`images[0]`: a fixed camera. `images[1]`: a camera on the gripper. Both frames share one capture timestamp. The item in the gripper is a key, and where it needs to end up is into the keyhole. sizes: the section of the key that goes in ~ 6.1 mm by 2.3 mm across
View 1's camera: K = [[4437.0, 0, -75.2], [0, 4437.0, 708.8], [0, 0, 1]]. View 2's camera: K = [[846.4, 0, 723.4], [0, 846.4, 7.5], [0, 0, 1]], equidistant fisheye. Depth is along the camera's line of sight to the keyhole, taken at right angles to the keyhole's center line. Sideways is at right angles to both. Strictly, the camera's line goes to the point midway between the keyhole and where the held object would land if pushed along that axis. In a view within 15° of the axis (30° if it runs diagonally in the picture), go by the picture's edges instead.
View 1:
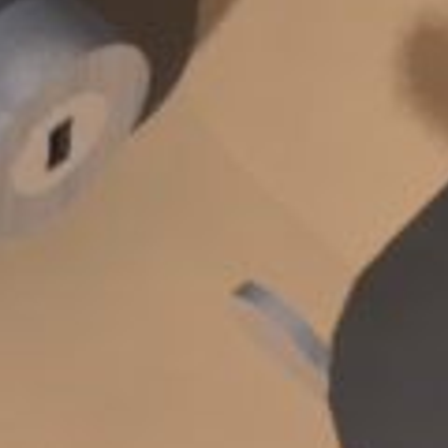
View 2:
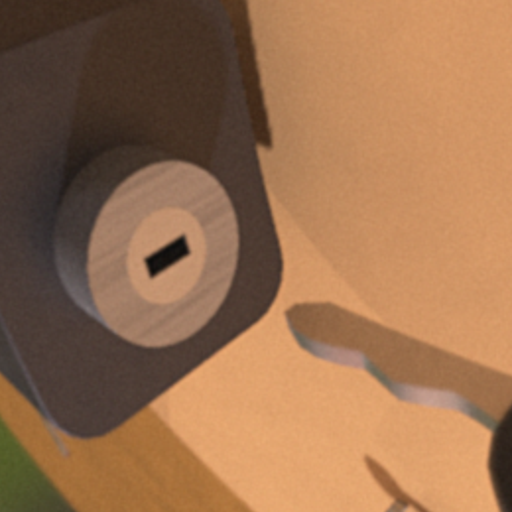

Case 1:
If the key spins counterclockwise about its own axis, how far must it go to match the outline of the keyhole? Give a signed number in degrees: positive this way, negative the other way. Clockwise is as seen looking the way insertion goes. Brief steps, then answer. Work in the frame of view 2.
Across its tip, its midline runs from (286, 321) to (298, 311)
Matched to the keyhole, that would run from (286, 321) to (298, 311)
So it's rolled about 0°
So: 0
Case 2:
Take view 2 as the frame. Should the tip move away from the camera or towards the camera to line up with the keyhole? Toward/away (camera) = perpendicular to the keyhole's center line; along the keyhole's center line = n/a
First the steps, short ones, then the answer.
View 2: tip at (292, 316), keyhole at (167, 256)
View 1: tip at (238, 292), keyhole at (59, 144)
Let g be the gap along the axis, d the offset away from view 2's camera, and s the offset downward in view 2
s ≈ -0.3 mm
In view 2 it looks 14.2 mm out along the axis: 0.62 g + 0.78 d = 14.2
In view 1 it looks 21.6 mm out along the axis: 0.91 g + 0.08 d - 0.41 s = 21.6
Solving: g = 23.7 mm, d = -0.6 mm
So: away
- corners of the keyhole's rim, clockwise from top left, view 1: (49, 130), (72, 113), (69, 157), (46, 174)
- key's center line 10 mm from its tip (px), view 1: (313, 359)
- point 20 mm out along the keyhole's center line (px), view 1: (204, 274)
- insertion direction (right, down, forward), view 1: [-0.66, -0.65, 0.36]
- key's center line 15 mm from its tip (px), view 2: (401, 367)
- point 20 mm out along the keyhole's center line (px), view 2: (272, 310)
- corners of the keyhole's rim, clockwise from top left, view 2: (142, 258), (184, 232), (191, 253), (150, 279)
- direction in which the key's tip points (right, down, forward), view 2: [-0.93, -0.12, 0.34]
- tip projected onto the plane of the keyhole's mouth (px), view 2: (163, 251)
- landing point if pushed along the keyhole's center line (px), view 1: (66, 137)
